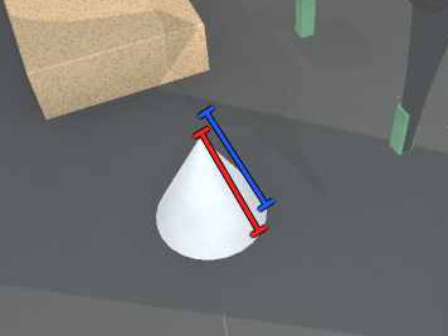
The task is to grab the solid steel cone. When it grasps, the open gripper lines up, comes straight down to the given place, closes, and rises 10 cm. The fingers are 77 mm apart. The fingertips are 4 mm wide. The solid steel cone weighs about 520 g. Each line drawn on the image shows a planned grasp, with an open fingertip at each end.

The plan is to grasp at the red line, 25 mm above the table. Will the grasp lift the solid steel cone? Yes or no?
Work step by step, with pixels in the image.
Open fingertips: [201, 132] and [258, 231]
Way in: clear.
The fingers overlap it by 20 mm from their tips.
They meet a corner or a slope.
That's too steep for friction to hold.
Answer: No
